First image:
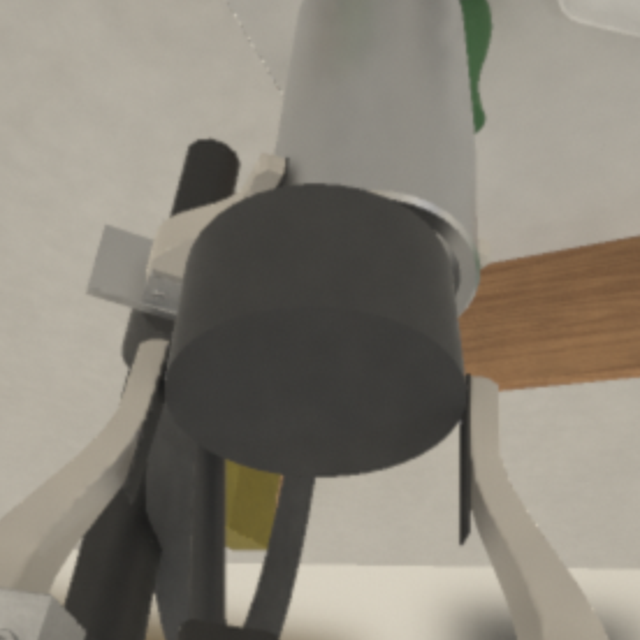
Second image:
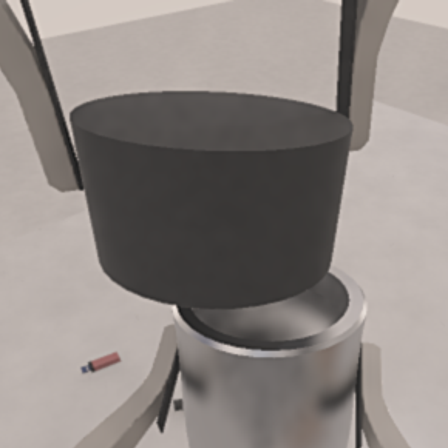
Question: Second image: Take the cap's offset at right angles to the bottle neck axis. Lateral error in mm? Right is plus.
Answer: -13 mm

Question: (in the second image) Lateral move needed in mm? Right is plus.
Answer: 13 mm

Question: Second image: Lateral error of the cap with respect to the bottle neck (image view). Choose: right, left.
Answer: Left

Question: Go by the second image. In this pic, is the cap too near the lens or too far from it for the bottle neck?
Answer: Too far

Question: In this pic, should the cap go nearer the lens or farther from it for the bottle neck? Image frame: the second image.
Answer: Nearer

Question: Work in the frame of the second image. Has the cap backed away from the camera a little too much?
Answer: Yes

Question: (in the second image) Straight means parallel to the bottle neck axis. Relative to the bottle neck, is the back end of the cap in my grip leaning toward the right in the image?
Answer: Yes

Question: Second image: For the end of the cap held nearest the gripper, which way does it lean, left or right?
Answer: right
